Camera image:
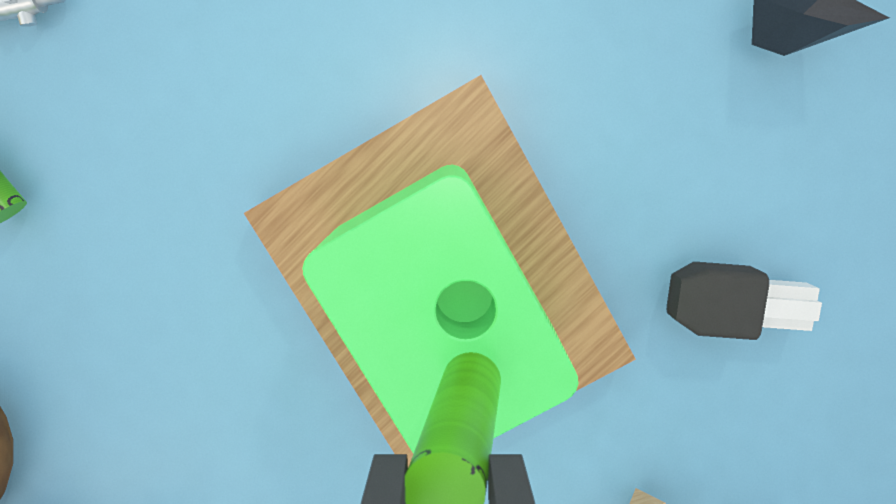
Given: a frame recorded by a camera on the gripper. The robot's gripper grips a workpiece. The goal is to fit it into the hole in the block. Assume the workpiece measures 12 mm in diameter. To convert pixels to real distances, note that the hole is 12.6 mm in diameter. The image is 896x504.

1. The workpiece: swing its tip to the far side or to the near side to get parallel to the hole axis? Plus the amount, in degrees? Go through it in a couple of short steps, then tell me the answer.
If it were straight, the workpiece would be seen about 21° from end-on
It's seen about 21° from end-on
Its rear end leans 21 - 21 = 0°
Answer: 0°
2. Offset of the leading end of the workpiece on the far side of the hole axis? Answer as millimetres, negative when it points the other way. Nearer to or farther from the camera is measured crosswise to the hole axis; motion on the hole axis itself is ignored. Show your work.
Tip at [471, 380], hole at [465, 310]
Gap along the axis ≈ 4.8 mm
Pushed straight in, it lands at [471, 371]
Its miss has a component of 61.2 px to the far side
Scale that way ≈ 4.56 px/mm
Offset = 61.2 / 4.56 = 13.4 mm
Answer: 13.4
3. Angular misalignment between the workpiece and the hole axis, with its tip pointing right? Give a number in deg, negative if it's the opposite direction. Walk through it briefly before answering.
Tip at [471, 380]
30 mm back along its center line: [455, 446]
If it were straight, that would be at [478, 447]
The difference has a component of 22.6 px left
At about 6.14 px/mm, that's 22.6 / 6.14 = 3.7 mm
Its rear end leans asin(3.7 / 30) = 7° that way, so its tip points right
Answer: 7
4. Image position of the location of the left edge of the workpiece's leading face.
[443, 381]
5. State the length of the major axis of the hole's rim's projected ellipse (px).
61
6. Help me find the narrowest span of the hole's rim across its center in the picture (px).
58
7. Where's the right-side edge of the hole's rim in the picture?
[495, 308]
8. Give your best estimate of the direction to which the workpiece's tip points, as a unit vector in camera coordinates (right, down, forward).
[0.12, -0.18, 0.98]
